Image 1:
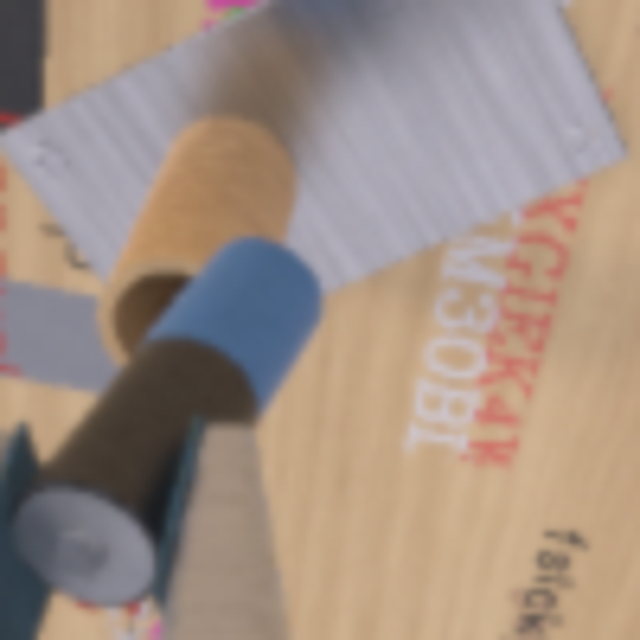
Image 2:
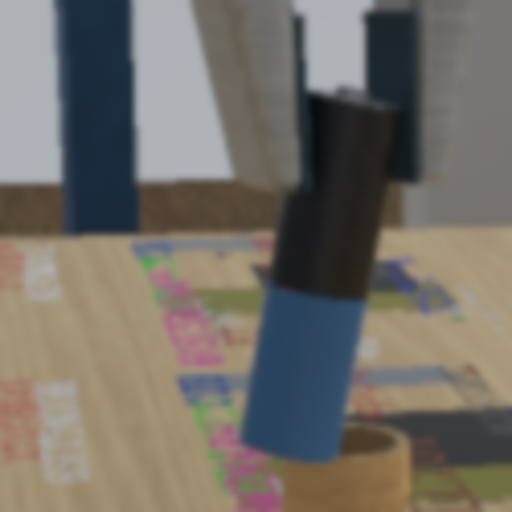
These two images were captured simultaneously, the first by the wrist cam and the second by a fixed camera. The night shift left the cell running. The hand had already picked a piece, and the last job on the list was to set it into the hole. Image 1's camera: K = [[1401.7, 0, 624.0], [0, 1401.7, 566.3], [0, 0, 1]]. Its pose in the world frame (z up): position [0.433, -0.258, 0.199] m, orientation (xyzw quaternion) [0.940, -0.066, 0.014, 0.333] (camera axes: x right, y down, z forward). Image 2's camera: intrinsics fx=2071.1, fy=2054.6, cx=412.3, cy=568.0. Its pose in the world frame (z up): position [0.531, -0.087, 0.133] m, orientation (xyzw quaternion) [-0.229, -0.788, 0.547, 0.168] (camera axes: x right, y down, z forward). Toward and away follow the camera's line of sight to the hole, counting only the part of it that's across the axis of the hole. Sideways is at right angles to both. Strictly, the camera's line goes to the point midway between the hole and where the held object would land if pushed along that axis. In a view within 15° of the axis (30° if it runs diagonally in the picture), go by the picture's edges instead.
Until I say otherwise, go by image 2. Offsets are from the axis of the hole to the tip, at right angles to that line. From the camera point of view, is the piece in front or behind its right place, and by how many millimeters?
In front, 9.5 mm

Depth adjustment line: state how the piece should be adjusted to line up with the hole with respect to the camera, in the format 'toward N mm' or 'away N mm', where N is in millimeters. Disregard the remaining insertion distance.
away 9.5 mm

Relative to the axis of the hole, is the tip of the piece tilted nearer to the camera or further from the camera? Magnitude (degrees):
4 degrees nearer

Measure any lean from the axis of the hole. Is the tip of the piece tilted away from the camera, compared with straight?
No

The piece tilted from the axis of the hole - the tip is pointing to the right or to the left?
left
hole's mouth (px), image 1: (178, 329)
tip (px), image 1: (266, 292)
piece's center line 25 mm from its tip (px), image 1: (187, 403)
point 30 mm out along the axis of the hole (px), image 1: (127, 472)
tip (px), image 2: (287, 450)
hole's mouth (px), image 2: (345, 440)
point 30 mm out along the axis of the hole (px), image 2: (345, 238)
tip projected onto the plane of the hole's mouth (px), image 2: (287, 460)
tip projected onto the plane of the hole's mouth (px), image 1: (267, 286)
